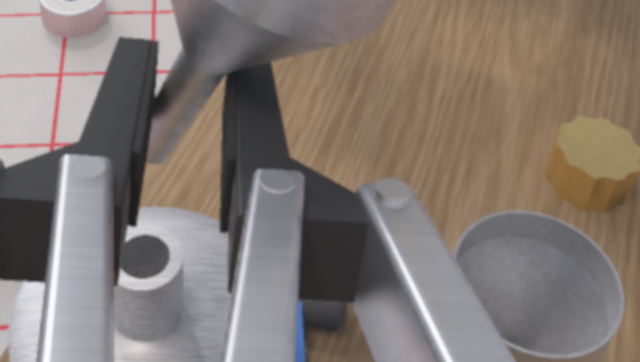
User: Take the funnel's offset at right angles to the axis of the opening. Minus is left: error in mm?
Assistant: 2.4 mm

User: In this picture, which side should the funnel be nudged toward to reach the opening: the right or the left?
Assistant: It should be nudged toward the left.

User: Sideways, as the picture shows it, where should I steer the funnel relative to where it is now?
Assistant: Further left

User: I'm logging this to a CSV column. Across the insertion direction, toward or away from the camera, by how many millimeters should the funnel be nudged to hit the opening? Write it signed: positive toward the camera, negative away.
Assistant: 2.9

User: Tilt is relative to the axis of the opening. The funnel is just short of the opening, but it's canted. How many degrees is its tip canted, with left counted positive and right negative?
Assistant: +24°

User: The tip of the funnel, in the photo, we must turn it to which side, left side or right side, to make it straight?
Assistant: right
